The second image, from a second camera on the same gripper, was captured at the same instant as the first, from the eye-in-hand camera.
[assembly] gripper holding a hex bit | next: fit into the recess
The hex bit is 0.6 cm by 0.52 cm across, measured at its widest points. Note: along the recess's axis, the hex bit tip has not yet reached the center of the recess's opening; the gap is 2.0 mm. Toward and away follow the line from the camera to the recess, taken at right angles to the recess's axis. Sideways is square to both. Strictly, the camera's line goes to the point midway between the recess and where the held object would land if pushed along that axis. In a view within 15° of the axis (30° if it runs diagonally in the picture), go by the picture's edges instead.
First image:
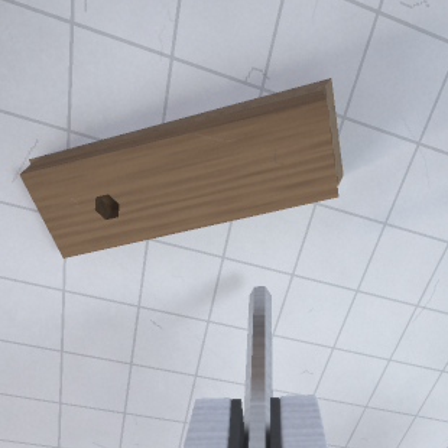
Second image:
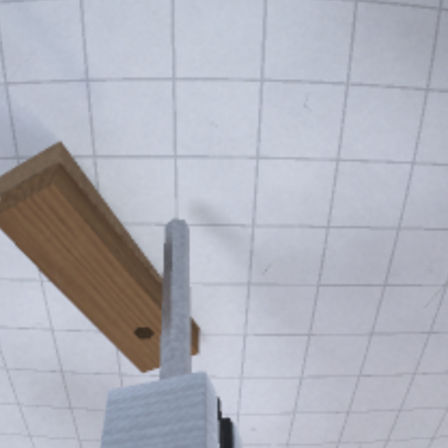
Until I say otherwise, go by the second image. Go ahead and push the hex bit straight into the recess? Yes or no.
No. Roll the hex bit 10° counterclockwise, as seen from its tail end. Shift the hex bit 7.6 mm left and 42.3 mm away from the camera. Then slide it straight in.
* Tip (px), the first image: (260, 294)
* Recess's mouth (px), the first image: (107, 207)
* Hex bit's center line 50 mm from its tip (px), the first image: (258, 414)
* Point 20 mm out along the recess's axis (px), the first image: (87, 241)
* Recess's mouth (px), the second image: (143, 333)
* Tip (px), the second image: (177, 226)
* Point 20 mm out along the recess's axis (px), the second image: (140, 387)
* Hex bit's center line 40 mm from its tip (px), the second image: (175, 355)
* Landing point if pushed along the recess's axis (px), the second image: (177, 221)
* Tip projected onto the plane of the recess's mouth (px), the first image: (260, 291)
